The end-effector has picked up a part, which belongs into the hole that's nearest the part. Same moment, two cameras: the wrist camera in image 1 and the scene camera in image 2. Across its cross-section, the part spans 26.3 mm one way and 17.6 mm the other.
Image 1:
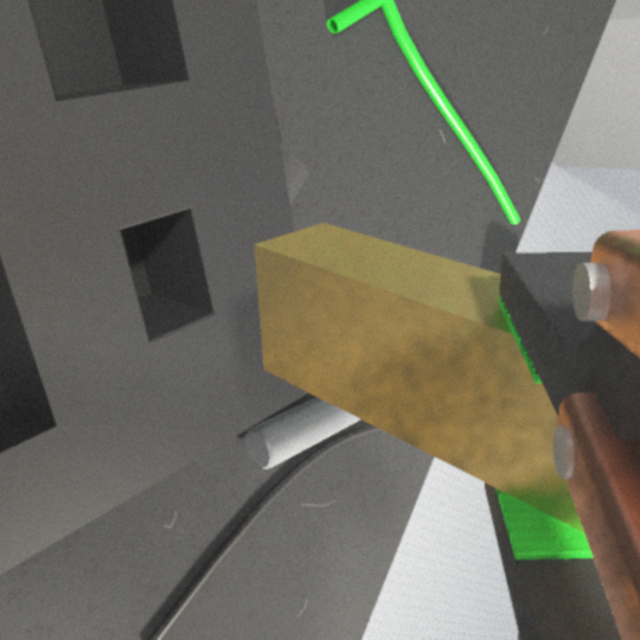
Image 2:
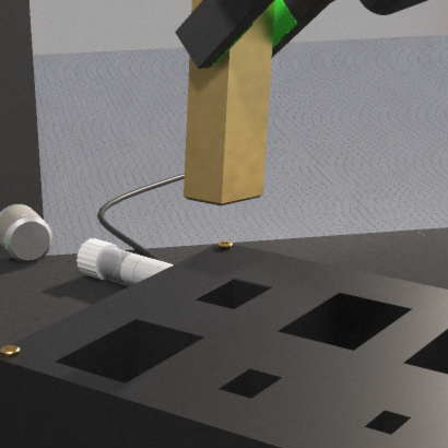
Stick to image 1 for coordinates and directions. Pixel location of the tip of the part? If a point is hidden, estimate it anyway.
[289, 294]
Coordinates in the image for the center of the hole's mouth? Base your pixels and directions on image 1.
[171, 274]
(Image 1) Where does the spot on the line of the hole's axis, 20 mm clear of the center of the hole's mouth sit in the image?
[222, 287]
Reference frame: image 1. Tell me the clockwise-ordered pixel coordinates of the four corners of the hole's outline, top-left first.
[121, 229], [192, 208], [215, 313], [150, 341]
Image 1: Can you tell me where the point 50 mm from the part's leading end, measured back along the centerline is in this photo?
[503, 378]
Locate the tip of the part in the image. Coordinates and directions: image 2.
[223, 198]
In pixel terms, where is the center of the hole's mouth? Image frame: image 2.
[233, 293]
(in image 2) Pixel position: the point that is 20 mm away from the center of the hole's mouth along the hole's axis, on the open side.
[233, 243]
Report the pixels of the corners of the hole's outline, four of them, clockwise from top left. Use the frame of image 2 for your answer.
[193, 299], [232, 278], [271, 287], [233, 308]
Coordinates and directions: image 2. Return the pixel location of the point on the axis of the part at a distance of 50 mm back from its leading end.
[230, 62]
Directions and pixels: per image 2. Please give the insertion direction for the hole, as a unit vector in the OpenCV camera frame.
[0.02, 0.92, 0.39]
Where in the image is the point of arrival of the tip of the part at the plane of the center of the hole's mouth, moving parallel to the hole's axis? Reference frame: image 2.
[223, 290]
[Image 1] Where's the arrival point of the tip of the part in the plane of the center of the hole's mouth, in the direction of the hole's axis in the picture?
[187, 268]
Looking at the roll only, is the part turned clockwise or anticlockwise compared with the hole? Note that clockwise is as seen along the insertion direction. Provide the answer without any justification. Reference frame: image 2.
clockwise
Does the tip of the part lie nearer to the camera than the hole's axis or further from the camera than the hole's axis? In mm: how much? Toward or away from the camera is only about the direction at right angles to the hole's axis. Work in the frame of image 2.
further, 2 mm
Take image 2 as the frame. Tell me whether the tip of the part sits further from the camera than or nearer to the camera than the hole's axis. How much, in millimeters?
further, 2 mm
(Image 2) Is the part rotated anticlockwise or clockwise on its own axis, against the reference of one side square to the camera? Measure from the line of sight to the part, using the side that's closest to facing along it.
clockwise
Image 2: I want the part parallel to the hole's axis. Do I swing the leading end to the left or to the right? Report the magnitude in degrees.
right, 3°
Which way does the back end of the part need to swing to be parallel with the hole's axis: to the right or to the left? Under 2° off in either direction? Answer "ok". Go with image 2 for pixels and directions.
left
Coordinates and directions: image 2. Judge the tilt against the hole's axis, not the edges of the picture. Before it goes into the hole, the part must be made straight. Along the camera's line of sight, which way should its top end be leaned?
Toward the camera
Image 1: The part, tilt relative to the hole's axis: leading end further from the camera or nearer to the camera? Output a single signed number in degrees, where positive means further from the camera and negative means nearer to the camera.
-4
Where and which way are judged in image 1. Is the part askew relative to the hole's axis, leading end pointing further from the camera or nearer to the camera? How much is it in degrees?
nearer, 4°
